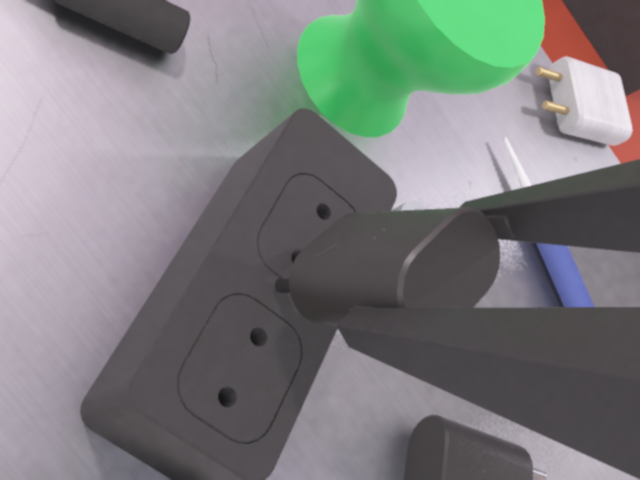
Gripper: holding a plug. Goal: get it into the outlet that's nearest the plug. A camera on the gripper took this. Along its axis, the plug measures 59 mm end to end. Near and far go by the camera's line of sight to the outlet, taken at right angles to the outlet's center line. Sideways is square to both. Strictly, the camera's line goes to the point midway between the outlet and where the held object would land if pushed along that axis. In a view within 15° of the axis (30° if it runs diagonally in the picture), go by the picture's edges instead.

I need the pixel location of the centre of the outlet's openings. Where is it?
(311,234)

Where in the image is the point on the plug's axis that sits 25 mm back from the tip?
(357,267)

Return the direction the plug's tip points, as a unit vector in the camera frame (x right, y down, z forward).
[-0.59, 0.00, 0.81]

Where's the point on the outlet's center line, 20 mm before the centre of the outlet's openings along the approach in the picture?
(349,213)

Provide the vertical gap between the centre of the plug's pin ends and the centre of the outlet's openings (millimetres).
2.8

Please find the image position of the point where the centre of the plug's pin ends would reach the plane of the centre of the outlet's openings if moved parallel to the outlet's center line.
(297,267)

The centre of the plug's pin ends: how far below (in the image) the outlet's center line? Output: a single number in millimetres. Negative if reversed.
6.7

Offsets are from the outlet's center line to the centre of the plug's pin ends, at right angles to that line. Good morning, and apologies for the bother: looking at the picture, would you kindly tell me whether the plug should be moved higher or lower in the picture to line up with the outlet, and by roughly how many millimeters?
Higher, by 6.7 mm

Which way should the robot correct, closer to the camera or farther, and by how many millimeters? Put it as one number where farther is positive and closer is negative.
+10.2 mm

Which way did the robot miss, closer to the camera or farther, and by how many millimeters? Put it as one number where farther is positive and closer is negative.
-10.2 mm

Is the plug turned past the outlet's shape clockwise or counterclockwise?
clockwise

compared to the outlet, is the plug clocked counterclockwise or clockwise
clockwise

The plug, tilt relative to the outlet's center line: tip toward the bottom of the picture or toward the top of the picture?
up

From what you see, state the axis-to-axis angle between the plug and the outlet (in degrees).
17
